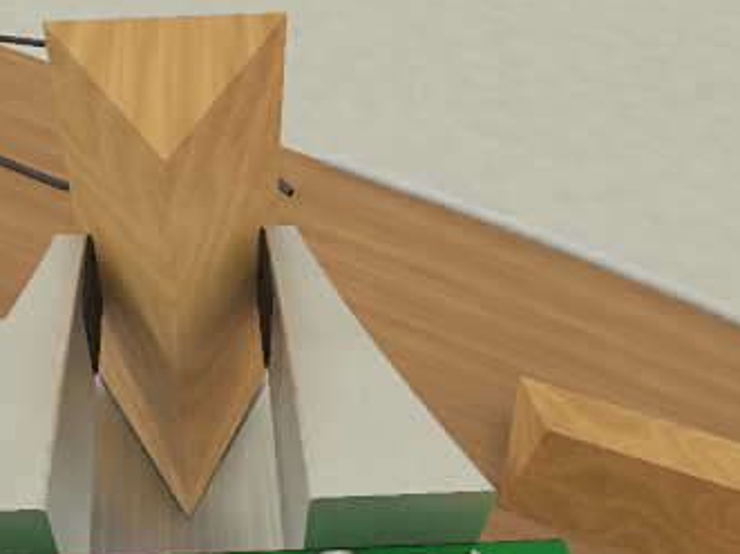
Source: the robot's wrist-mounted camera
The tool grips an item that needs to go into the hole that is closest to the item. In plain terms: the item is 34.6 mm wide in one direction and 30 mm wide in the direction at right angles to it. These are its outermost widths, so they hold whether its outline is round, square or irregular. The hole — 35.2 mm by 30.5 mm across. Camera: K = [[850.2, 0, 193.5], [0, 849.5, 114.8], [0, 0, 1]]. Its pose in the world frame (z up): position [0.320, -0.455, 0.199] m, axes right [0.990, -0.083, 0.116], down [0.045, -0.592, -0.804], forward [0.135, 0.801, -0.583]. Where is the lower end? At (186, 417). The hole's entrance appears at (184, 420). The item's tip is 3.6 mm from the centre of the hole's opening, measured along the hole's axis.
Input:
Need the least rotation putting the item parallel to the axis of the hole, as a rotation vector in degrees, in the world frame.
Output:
[-3, 8, 0]

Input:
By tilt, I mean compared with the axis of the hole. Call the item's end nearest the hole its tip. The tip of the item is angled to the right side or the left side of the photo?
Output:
It is angled to the right side.

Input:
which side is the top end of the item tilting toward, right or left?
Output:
left

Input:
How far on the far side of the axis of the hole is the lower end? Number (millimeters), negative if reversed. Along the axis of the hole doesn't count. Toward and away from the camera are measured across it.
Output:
-2

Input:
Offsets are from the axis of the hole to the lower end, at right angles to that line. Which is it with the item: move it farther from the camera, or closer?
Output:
Move it farther from the camera, 2 mm.

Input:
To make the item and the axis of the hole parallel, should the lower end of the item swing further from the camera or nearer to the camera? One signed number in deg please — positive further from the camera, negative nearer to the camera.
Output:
-5.3

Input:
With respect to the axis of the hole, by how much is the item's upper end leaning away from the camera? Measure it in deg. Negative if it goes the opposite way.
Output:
-5.3

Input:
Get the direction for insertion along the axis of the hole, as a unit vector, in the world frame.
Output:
[0.00, 0.00, -1.00]

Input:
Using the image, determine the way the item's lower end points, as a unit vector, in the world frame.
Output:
[0.15, 0.06, -0.99]
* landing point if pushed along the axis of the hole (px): (184, 427)
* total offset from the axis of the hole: 2 mm
